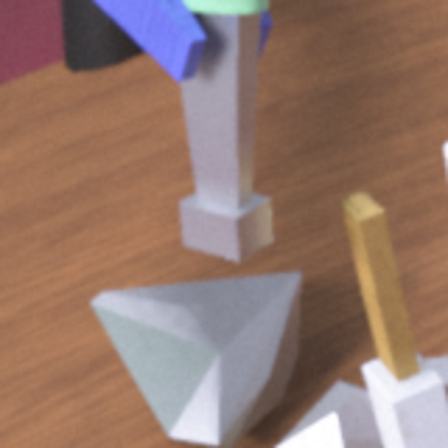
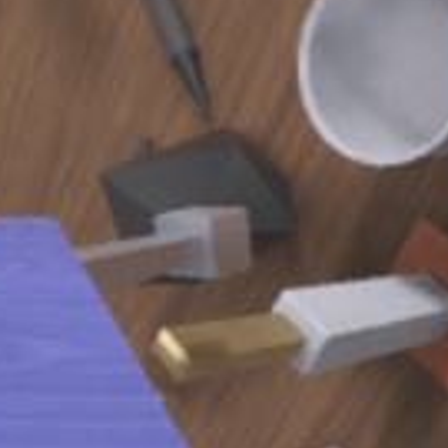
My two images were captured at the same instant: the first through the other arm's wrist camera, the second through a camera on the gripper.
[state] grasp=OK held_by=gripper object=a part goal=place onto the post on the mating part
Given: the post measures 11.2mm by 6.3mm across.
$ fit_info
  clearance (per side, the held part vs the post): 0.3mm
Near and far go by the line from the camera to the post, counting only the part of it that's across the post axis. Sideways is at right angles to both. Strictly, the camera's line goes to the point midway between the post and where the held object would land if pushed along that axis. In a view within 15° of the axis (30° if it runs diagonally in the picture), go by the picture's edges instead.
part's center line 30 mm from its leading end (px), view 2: (101, 266)
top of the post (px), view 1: (361, 201)
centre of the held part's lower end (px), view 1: (227, 243)
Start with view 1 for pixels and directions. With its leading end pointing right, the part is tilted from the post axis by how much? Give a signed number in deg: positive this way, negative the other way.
-11
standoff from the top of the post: 2.7 mm
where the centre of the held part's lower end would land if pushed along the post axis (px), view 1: (230, 254)
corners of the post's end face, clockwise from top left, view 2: (158, 338), (179, 362), (173, 373), (153, 349)
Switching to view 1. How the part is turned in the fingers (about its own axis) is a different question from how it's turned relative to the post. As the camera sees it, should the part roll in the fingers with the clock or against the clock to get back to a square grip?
with the clock
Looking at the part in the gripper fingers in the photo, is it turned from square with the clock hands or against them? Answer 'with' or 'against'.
against
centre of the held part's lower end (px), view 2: (221, 237)
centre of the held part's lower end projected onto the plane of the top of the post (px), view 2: (229, 236)
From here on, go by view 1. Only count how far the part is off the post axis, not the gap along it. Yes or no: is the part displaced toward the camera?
Yes
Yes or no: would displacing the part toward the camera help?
No
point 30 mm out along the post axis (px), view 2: (60, 372)
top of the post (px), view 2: (166, 355)
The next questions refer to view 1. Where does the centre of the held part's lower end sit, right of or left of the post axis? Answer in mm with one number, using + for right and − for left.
-31.2
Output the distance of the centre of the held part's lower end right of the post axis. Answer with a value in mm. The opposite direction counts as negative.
-31.2
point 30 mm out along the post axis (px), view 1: (335, 79)
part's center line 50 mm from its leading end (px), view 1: (216, 17)
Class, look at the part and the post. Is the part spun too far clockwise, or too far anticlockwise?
anticlockwise
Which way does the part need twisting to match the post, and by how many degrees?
Clockwise, 34°
